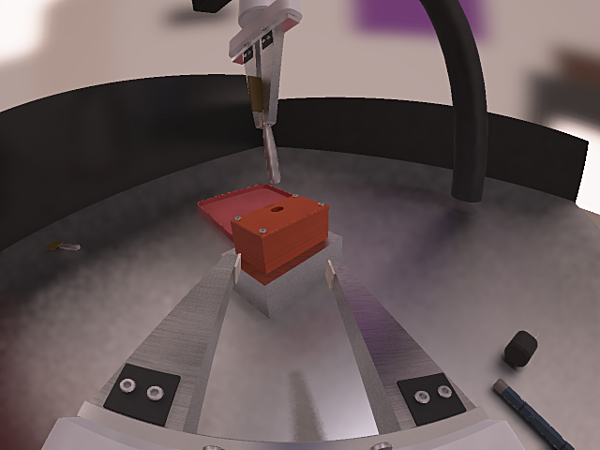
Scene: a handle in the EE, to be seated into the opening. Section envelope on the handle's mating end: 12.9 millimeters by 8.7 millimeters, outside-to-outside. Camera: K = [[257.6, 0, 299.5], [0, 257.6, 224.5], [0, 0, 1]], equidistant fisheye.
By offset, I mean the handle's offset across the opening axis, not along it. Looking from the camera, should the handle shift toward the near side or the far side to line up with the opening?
Near side

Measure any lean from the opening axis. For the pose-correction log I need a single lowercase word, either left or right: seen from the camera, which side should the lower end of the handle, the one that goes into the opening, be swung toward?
left

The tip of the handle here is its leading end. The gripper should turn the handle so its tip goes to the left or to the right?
So the tip goes to the left.

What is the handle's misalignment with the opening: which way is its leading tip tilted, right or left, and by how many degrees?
Right, 5.3 degrees

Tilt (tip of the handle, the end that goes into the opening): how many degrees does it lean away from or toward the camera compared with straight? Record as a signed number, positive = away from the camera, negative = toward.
-18.4°

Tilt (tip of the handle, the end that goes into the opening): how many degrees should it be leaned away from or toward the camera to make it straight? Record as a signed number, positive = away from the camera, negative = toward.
18.4°
